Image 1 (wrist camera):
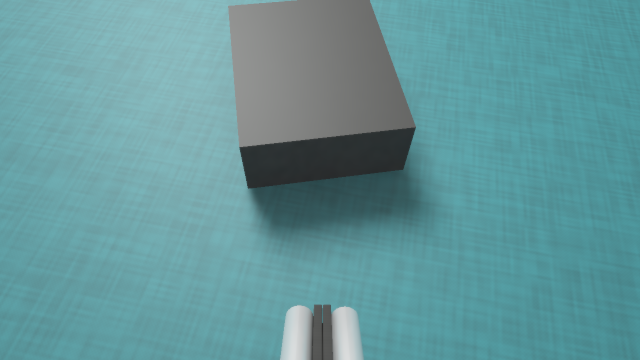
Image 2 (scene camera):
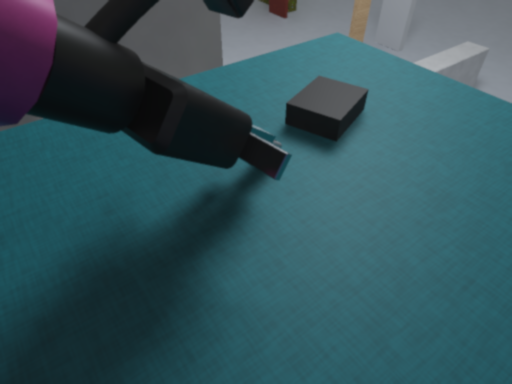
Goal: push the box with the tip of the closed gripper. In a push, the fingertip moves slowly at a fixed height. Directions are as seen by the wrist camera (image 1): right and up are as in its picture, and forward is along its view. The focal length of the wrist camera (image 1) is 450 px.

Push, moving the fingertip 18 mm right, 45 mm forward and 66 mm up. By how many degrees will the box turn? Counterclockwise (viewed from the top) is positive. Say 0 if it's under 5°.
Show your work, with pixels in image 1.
The push goes from (321, 323) to (372, 99).
In image 1, it goes mostly up.
The center of mass is at (312, 84).
The push's line passes right of the center of mass.
Pushing up, right of the center of mass, turns it counterclockwise.
Answer: 22

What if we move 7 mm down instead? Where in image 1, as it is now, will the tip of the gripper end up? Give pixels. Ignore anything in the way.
(321, 351)

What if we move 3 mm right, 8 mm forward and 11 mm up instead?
(331, 274)
